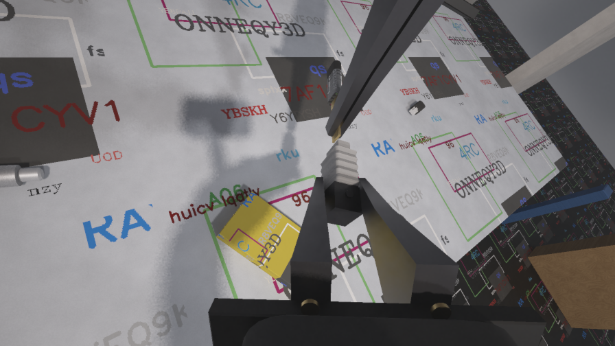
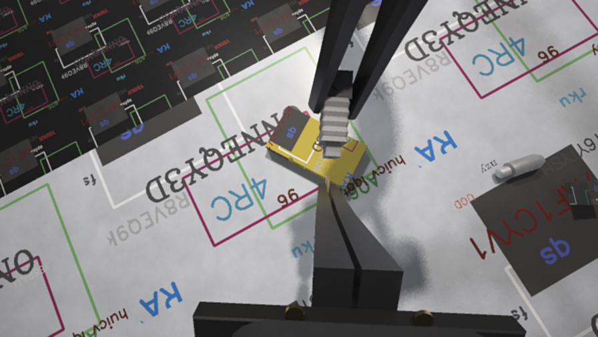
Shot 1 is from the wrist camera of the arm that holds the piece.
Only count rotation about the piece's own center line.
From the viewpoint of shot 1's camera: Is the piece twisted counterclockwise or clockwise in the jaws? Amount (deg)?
Clockwise, 23.9°
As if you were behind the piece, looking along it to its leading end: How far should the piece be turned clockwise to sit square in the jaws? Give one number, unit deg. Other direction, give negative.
-23.9
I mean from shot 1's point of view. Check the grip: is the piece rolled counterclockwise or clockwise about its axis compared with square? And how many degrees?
Clockwise, 23.9°
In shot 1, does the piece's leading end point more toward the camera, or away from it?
Away
